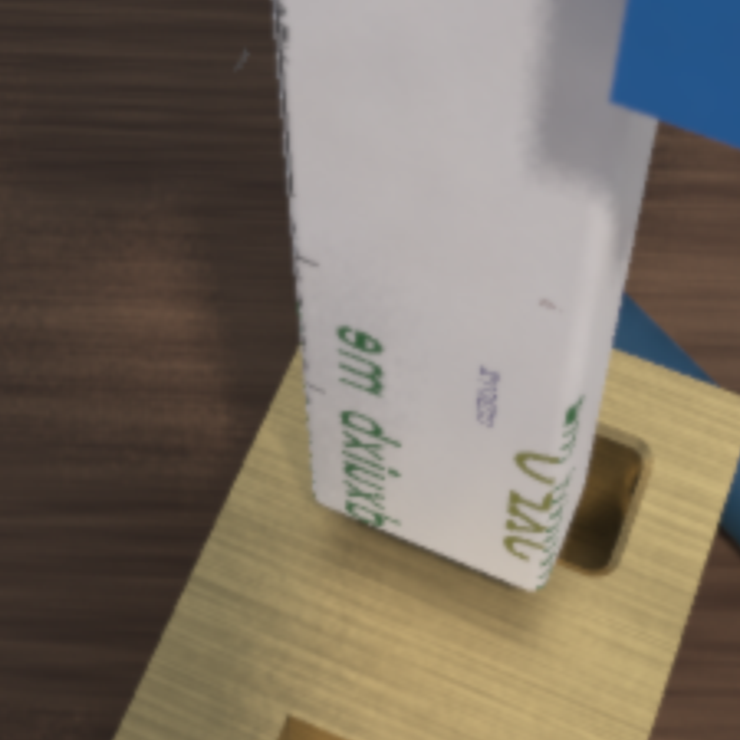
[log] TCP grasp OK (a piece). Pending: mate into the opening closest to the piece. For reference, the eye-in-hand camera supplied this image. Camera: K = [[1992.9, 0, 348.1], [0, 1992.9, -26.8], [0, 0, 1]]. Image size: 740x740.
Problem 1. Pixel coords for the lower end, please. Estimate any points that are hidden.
(448, 490)
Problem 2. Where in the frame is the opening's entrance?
(511, 465)
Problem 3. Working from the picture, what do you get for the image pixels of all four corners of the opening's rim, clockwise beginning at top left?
(424, 363), (649, 450), (605, 573), (373, 480)
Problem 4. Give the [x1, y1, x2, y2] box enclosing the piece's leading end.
[326, 403, 571, 582]
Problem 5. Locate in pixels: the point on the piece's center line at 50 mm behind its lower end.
(465, 215)
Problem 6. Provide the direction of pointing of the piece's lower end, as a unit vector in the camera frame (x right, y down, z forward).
[0.02, 0.59, 0.81]
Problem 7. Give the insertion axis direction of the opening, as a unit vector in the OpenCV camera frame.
[0.01, 0.58, 0.82]
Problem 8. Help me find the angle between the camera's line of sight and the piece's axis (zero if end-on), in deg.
22 deg
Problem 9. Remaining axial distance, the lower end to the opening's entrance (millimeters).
6.4 mm
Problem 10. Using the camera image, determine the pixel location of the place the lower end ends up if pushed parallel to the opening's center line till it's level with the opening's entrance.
(446, 515)
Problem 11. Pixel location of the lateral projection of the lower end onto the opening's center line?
(515, 438)
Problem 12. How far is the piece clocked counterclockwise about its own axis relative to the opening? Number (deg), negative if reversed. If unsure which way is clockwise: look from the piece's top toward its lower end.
-1
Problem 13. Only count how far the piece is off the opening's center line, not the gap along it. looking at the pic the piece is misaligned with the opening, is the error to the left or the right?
to the left
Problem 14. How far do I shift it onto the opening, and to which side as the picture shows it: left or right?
5.5 mm to the right
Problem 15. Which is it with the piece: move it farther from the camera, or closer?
Move it farther from the camera, 5.6 mm.
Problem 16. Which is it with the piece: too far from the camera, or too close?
Too close to the camera, 5.6 mm.
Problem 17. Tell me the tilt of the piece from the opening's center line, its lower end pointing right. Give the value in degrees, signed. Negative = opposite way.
0
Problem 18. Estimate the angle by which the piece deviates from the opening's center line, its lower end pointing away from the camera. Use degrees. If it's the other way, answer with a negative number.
-1
